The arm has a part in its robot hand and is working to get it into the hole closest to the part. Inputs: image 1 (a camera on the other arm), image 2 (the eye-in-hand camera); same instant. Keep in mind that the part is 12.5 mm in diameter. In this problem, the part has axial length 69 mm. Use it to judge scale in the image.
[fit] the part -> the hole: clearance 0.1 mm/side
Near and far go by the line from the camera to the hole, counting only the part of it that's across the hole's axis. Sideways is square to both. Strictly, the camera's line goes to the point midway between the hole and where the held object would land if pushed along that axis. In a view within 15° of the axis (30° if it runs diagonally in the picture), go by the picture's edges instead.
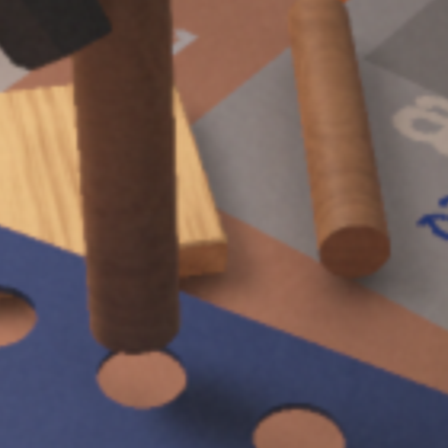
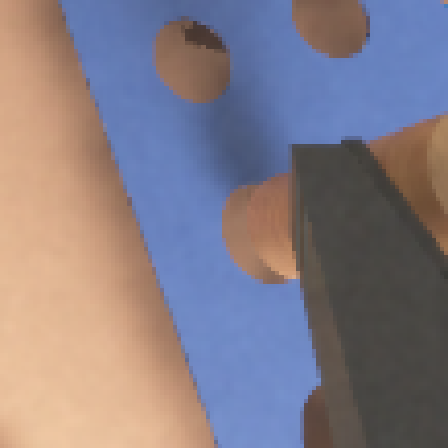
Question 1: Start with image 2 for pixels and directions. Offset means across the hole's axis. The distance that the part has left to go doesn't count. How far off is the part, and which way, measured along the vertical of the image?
0.9 mm toward the bottom

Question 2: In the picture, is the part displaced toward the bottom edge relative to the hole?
Yes

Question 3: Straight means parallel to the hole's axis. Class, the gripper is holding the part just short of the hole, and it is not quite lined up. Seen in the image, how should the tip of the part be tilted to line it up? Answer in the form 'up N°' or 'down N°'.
down 4°

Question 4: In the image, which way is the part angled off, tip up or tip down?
Tip up

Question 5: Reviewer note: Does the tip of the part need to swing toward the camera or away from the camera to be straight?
The tip needs to swing 3° toward the camera.

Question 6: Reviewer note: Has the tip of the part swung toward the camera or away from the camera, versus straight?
The tip has swung 3° away from the camera.
